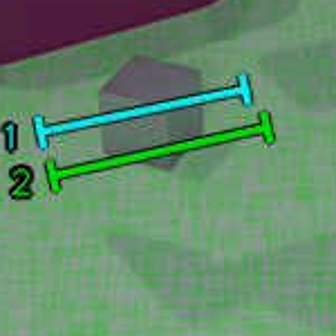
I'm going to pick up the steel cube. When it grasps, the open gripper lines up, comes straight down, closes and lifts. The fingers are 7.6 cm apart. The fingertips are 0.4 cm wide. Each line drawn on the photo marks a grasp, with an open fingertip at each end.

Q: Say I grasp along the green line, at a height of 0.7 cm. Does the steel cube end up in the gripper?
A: No
